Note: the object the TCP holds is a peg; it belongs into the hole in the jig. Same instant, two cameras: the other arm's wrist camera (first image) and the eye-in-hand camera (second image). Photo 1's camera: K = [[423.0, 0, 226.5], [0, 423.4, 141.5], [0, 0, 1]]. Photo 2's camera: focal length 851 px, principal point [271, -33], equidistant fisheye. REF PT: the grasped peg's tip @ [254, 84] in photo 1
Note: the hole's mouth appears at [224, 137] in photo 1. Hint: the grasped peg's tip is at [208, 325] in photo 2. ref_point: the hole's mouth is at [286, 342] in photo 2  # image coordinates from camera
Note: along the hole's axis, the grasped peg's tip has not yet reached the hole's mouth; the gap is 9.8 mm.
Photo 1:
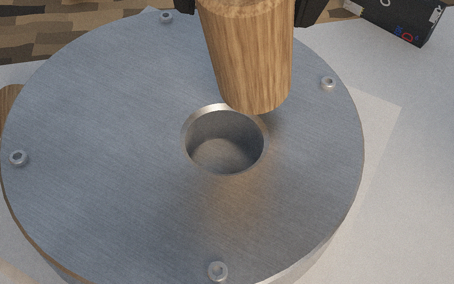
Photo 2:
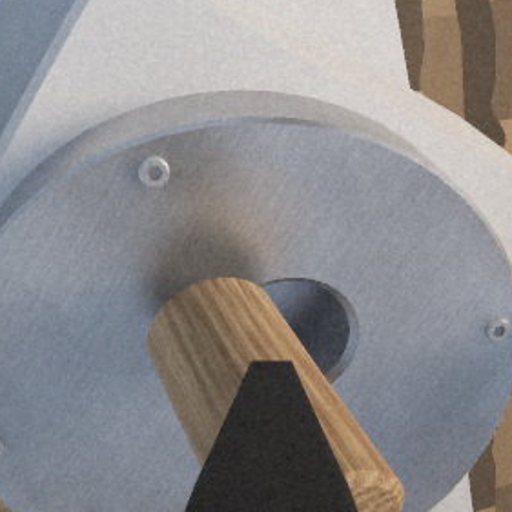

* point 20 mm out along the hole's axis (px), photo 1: [226, 103]
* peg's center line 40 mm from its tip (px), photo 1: [247, 19]
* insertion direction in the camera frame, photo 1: [-0.04, 0.59, 0.81]
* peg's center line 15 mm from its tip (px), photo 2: [233, 369]
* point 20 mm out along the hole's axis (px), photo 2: [304, 389]
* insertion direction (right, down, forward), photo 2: [-0.17, -0.12, 0.98]
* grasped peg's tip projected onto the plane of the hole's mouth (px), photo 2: [204, 304]
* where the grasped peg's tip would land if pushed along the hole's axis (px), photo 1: [252, 101]
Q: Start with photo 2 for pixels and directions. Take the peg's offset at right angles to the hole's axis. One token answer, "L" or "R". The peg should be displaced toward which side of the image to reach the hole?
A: R
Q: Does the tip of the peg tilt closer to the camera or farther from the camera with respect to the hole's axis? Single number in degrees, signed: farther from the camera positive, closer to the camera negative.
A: -12
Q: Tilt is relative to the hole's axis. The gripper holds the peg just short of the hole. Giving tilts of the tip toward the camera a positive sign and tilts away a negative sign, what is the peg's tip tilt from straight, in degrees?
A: +12°
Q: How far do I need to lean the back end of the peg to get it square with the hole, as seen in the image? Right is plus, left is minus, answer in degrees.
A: -11°
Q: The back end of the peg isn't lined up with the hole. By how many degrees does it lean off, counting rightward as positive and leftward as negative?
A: +11°
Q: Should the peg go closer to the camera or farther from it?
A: Farther
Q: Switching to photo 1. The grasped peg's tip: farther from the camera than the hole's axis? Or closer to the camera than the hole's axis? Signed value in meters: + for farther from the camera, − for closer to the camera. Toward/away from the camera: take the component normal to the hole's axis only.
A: 0.020
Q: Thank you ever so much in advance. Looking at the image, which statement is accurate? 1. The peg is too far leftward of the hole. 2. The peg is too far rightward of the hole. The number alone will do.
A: 2
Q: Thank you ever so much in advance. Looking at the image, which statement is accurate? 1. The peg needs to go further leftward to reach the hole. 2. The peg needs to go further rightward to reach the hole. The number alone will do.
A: 1
